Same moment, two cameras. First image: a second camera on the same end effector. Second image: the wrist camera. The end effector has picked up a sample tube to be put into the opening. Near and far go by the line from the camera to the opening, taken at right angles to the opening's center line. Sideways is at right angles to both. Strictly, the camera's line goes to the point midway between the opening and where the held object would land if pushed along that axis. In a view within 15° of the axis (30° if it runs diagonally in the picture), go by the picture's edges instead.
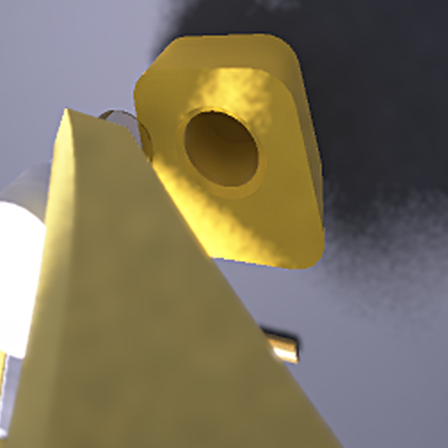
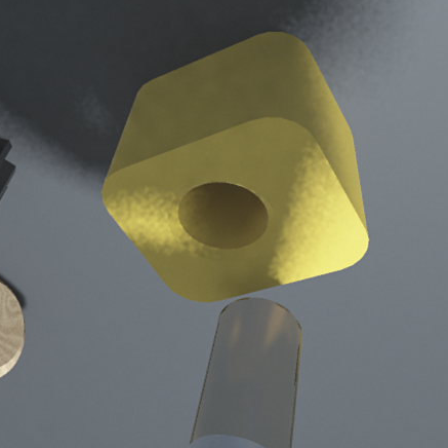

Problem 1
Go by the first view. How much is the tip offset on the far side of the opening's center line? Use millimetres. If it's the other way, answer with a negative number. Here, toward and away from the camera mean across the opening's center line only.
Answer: +9.4

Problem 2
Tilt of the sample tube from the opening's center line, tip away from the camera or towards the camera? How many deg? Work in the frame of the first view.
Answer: 6 degrees away

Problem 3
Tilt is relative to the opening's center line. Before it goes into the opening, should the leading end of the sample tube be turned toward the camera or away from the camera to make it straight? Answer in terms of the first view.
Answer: toward
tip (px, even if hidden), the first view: [122, 144]
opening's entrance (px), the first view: [218, 151]
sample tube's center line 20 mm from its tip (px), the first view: [86, 186]
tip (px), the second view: [260, 323]
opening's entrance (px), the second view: [222, 223]
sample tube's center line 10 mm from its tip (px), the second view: [251, 379]
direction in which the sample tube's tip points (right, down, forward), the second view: [0.23, -0.51, 0.83]
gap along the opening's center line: 4.4 mm
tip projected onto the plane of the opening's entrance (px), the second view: [261, 300]
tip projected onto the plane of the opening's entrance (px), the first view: [128, 134]
